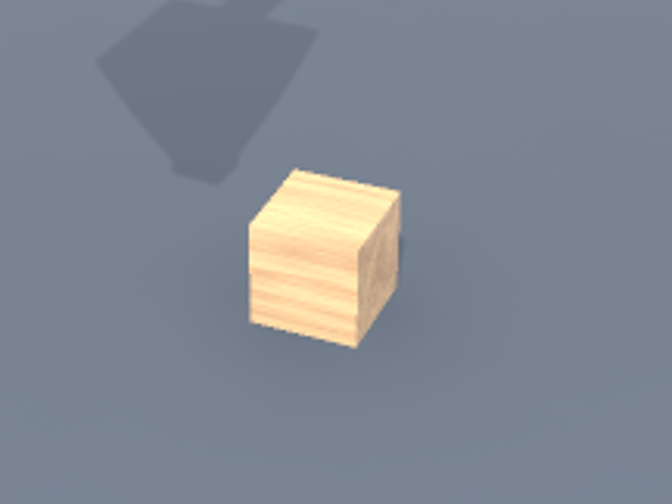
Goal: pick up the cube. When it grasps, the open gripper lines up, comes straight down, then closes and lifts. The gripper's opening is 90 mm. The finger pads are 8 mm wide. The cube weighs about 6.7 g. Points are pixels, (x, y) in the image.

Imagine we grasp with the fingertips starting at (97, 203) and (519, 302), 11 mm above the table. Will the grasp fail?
No
